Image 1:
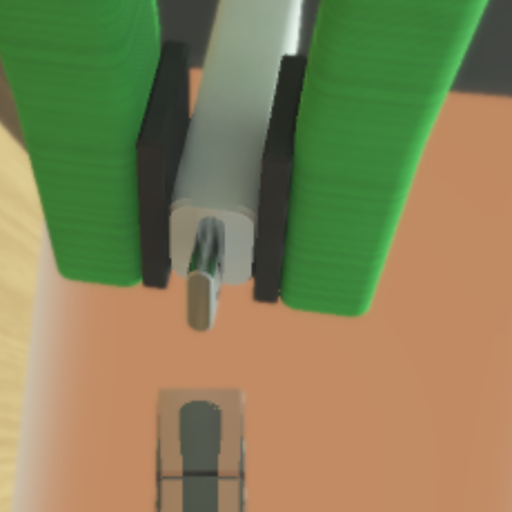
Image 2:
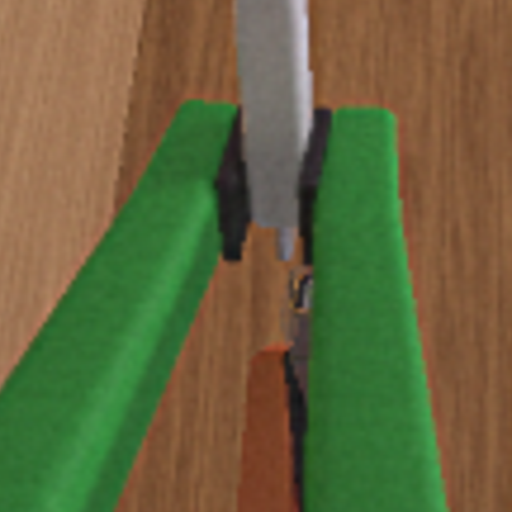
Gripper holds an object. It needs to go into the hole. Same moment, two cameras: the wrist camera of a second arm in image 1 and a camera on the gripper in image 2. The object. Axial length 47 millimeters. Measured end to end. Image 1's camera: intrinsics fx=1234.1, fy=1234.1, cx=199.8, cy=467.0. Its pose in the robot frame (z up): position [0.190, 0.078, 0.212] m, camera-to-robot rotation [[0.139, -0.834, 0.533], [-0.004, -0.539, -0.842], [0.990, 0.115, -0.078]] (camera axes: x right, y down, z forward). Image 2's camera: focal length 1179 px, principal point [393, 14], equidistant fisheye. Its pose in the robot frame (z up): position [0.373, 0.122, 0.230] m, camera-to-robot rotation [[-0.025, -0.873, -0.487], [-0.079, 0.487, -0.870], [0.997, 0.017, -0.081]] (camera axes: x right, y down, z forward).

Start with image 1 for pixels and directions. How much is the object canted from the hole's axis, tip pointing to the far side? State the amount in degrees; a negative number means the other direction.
0
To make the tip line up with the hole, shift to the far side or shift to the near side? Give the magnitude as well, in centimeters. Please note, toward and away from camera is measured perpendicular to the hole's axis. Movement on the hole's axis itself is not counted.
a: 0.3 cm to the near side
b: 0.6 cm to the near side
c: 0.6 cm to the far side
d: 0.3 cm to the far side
d
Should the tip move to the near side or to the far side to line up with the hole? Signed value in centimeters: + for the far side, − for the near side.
+0.3
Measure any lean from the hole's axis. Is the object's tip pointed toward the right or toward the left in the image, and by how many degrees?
Toward the left, 9°
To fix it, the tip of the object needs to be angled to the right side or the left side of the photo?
It needs to be angled to the right side.
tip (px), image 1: [199, 303]
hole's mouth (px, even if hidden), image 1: [200, 432]
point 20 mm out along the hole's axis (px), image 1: [200, 258]
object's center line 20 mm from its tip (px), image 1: [232, 150]
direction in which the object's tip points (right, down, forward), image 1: [-0.16, 0.83, -0.54]
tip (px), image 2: [285, 243]
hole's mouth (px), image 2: [306, 291]
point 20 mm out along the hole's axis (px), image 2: [277, 189]
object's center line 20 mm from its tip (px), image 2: [278, 131]
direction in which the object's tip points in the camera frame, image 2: [0.00, 0.88, 0.48]
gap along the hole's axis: 1.2 cm
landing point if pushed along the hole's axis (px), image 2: [303, 303]
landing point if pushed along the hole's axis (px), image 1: [199, 414]
